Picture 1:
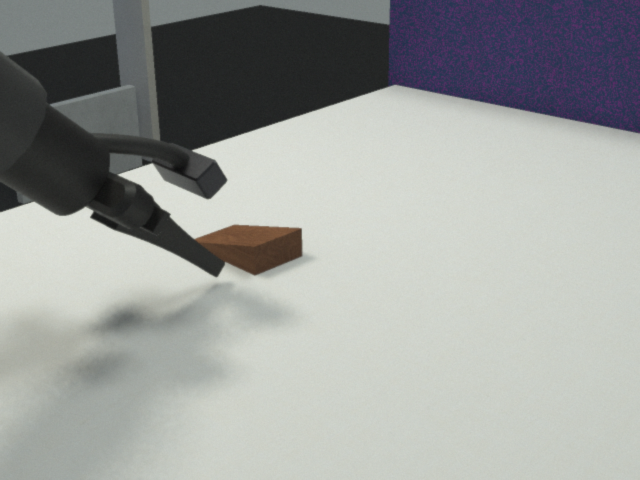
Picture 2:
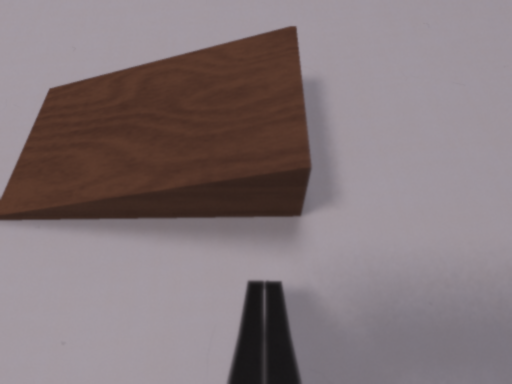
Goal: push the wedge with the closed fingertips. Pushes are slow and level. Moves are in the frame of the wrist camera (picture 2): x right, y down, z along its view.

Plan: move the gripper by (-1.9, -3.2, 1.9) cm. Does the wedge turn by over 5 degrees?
No

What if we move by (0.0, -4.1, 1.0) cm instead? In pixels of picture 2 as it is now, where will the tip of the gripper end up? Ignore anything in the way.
(263, 136)
